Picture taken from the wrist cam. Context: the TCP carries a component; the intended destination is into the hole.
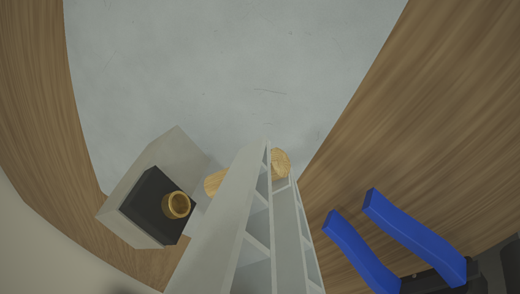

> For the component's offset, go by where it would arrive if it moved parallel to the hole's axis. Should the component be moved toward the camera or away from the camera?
away from the camera

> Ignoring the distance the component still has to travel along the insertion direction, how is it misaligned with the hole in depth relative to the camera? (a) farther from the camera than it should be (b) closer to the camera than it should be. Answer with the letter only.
b

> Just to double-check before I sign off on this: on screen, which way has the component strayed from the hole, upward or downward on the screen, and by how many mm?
Upward, 4 mm

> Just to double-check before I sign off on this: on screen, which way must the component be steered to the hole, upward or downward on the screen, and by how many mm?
Downward, 4 mm

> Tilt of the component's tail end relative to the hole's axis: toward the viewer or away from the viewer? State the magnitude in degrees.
1° toward
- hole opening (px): [180, 203]
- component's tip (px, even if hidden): [212, 187]
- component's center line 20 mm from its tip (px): [239, 177]
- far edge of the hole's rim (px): [188, 201]
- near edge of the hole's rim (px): [171, 206]
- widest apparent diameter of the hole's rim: 21 px
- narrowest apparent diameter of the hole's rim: 17 px
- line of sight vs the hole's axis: 36°
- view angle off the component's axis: 42°
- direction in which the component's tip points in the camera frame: [-0.75, 0.33, 0.57]
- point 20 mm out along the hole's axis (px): [200, 198]
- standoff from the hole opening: 35 mm
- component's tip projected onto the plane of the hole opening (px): [174, 199]
